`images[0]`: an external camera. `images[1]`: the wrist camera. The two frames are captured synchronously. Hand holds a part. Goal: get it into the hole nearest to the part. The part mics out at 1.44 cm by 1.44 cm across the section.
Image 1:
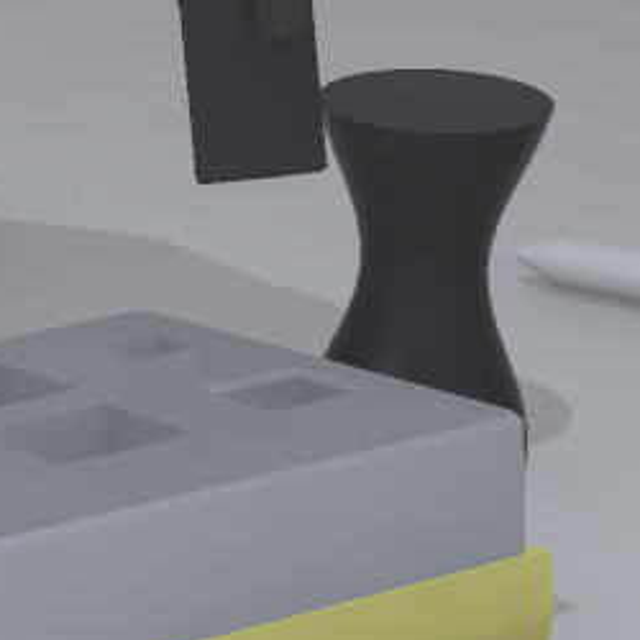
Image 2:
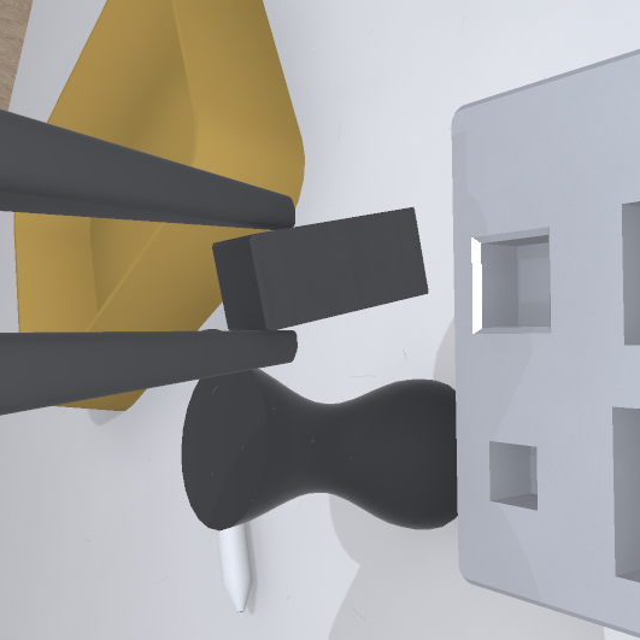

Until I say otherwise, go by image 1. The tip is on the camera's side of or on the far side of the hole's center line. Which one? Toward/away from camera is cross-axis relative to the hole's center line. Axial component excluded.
camera's side
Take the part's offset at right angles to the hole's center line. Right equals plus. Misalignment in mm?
-3 mm
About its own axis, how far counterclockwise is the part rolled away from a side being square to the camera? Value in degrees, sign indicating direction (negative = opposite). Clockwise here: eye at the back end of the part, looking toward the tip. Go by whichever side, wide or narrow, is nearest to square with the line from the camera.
36
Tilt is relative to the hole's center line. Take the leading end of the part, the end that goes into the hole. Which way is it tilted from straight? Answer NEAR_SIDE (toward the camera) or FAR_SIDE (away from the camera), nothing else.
NEAR_SIDE
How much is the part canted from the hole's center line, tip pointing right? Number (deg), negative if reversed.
3
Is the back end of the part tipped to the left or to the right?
left
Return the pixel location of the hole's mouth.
x=285, y=387
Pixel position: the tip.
x=261, y=178
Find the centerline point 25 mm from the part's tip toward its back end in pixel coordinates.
x=246, y=14
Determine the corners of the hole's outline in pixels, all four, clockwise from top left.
x=207, y=388, x=296, y=368, x=365, y=387, x=274, y=408
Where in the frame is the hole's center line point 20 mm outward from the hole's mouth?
x=281, y=264
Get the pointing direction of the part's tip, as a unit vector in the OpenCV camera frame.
[0.10, 0.99, 0.11]
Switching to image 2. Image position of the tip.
x=397, y=253
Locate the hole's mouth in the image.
x=509, y=283
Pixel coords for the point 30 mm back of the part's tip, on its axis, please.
x=244, y=284
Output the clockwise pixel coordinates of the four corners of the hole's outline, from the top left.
x=476, y=243, x=543, y=234, x=545, y=326, x=477, y=327
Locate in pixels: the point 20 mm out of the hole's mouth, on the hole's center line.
x=437, y=280
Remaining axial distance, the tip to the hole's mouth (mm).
35 mm
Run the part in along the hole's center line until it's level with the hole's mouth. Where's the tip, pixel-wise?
x=532, y=261
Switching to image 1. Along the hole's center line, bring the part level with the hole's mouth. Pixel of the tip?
x=269, y=399
